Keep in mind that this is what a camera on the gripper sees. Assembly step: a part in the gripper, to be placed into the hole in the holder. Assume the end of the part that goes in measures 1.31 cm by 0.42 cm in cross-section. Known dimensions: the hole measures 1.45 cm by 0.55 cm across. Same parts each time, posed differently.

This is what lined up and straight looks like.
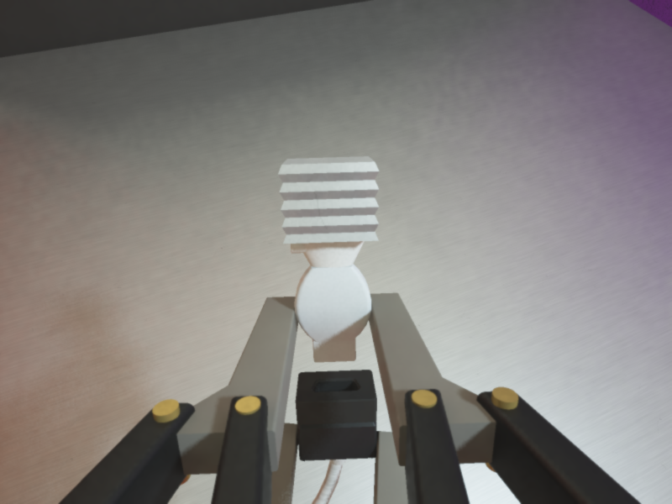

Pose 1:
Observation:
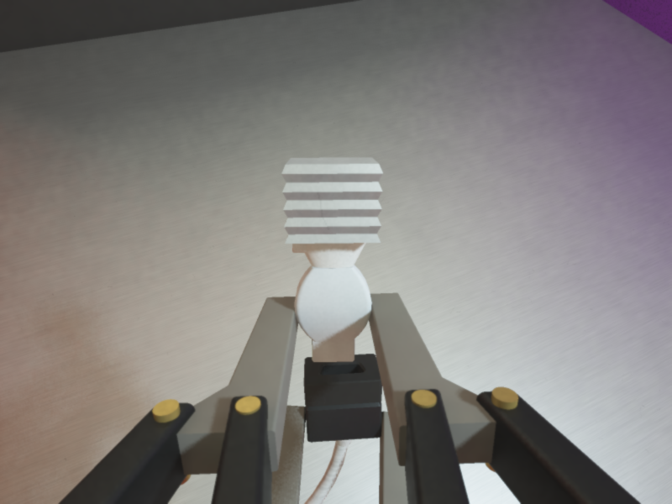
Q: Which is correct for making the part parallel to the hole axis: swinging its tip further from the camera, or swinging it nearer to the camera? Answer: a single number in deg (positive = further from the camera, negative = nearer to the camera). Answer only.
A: -1

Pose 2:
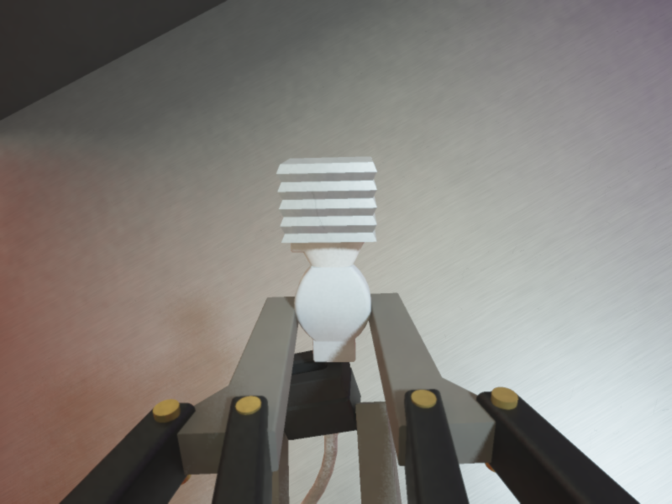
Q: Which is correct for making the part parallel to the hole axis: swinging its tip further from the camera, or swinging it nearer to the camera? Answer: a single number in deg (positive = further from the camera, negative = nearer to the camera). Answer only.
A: 1
